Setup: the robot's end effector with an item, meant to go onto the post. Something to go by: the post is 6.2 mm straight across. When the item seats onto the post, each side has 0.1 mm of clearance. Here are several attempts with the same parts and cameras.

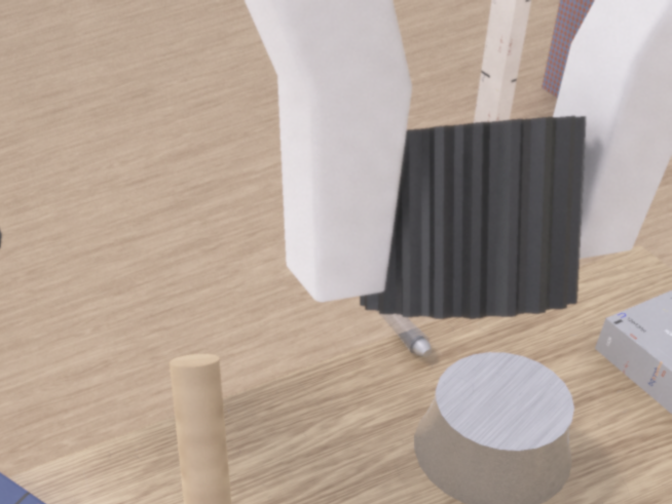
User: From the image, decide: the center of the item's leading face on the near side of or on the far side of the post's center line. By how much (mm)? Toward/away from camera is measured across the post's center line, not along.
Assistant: 1.6 mm to the near side

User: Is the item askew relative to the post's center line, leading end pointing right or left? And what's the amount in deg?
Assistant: 1° left

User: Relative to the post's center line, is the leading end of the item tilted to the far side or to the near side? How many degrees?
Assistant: 2° to the near side

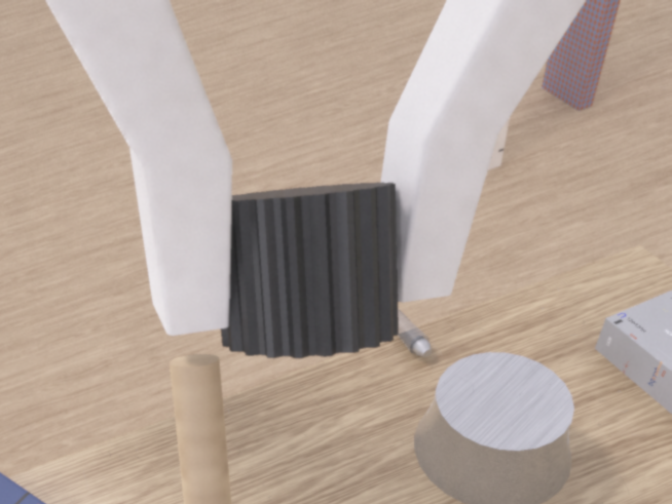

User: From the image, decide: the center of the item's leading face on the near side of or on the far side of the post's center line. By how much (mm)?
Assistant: 6.8 mm to the far side

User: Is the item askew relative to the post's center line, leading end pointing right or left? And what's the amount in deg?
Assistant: 0°

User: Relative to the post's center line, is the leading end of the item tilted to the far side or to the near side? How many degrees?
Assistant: 0°

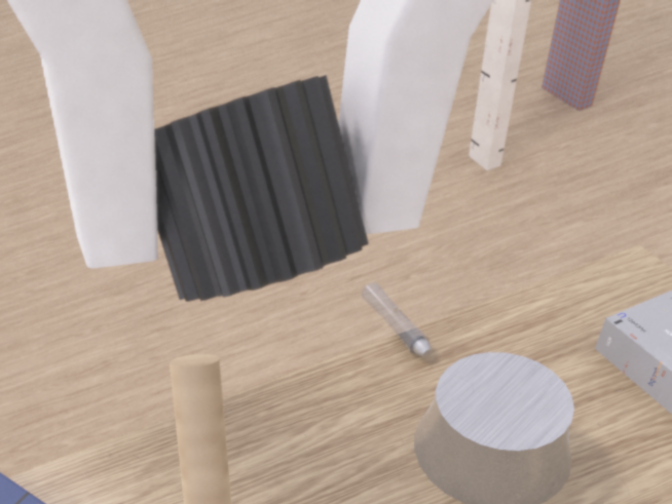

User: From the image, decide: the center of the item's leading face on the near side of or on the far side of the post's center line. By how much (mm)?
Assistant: 2.0 mm to the near side

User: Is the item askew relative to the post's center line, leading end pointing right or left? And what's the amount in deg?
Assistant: 12° right

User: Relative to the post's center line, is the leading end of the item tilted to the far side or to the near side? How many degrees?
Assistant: 1° to the near side

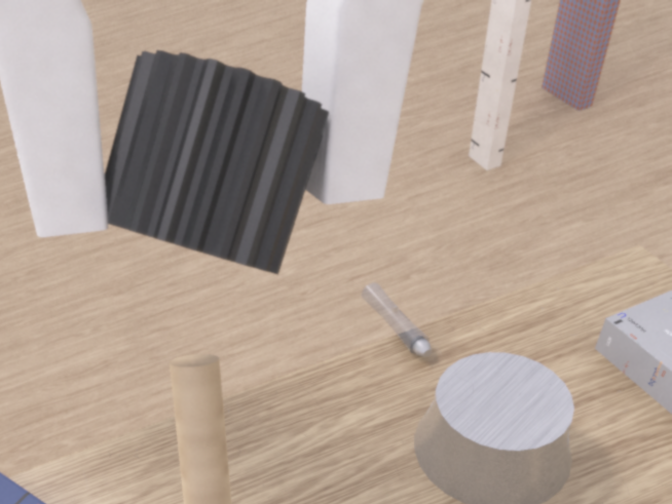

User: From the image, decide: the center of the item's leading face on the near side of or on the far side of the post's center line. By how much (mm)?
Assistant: 1.1 mm to the near side

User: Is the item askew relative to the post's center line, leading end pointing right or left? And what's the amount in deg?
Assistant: 22° left

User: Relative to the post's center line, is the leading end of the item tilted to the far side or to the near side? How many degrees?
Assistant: 5° to the near side

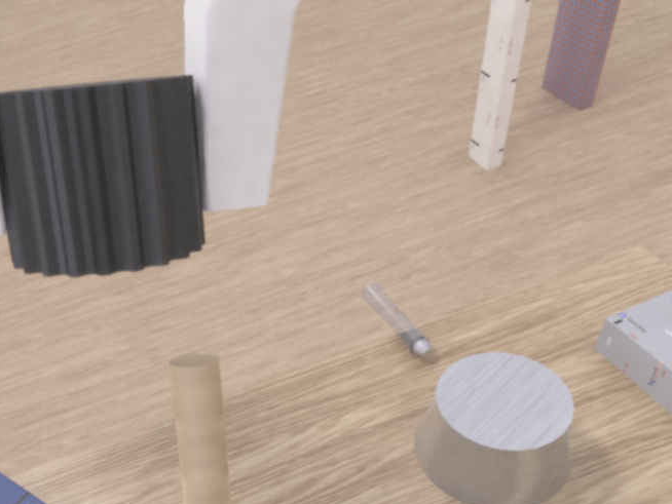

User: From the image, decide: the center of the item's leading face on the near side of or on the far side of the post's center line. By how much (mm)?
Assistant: 0.7 mm to the near side

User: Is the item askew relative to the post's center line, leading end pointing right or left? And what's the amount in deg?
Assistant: 0°

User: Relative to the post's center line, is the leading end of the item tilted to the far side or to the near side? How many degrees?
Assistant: 7° to the far side

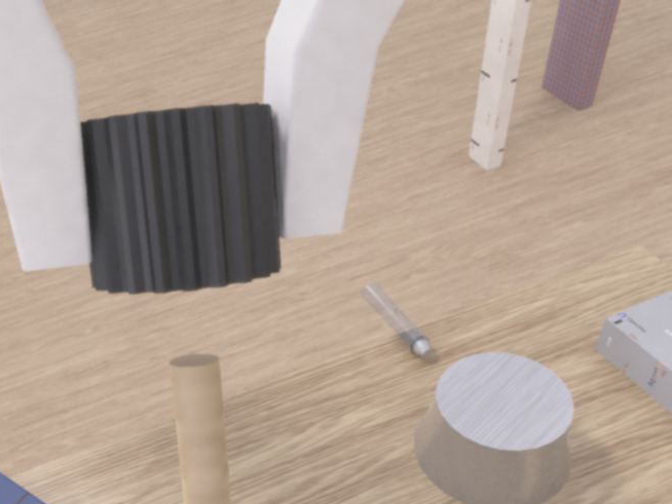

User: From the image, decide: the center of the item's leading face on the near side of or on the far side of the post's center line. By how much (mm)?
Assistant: 0.0 mm

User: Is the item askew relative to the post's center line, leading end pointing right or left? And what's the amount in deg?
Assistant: 0°

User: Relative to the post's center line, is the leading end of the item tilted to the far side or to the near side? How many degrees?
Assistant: 0°

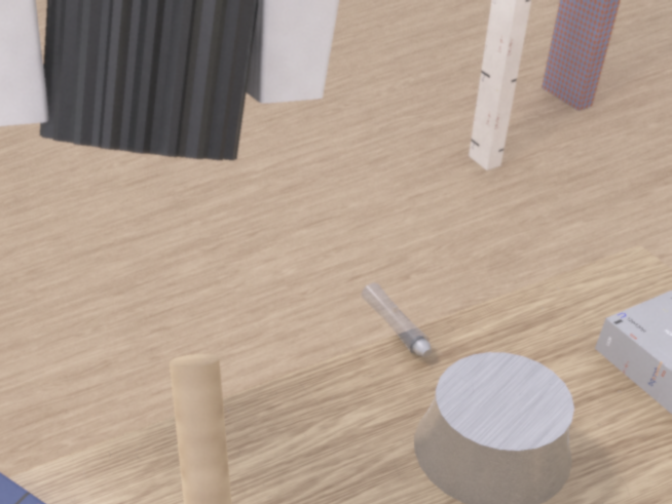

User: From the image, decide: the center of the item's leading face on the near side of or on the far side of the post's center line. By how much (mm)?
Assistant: 0.3 mm to the far side

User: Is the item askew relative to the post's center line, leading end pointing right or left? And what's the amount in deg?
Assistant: 12° left

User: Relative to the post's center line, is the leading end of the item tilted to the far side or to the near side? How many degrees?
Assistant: 5° to the far side
